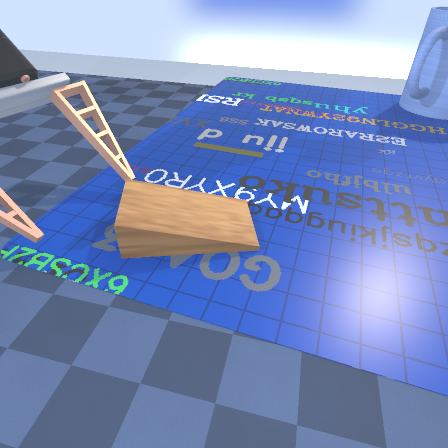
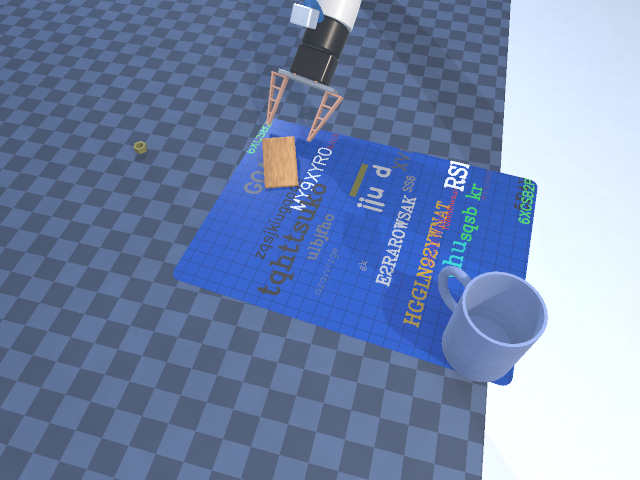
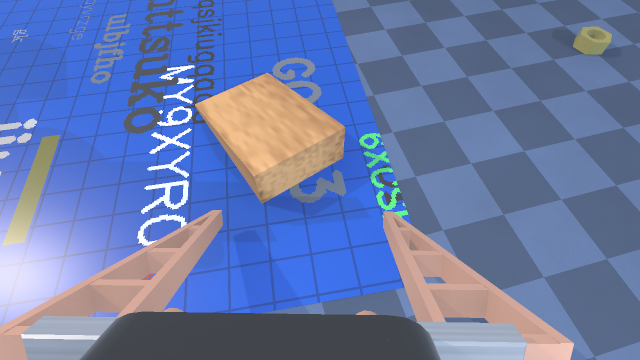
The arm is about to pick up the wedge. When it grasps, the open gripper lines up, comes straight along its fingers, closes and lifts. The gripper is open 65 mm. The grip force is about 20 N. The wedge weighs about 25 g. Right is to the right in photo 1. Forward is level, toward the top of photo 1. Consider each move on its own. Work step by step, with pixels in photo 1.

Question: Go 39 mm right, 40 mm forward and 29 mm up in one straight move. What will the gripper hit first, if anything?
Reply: Path of the gripper's tip: (91, 206) to (163, 133)
Height above the table: 9 mm to 38 mm
Nothing is in the way.
Answer: Nothing

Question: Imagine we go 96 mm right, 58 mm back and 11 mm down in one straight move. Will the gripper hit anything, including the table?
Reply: Path of the gripper's tip: (91, 206) to (261, 299)
Height above the table: 9 mm to -2 mm
After 28 mm, a finger hits the wedge at (165, 195).
Answer: Yes

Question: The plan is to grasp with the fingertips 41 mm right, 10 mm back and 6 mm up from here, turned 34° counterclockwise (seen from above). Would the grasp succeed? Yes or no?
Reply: Open fingertips: (161, 179) and (150, 247)
Their height above the table: 15 mm
Way in: clear.
The fingers overlap it by 12 mm from their tips.
Width at the pads: 45 mm
Once gripped, the pads press on it head-on.
Weight: about 25 g
Center of mass: (173, 218)
The pads can hold that.
Answer: Yes
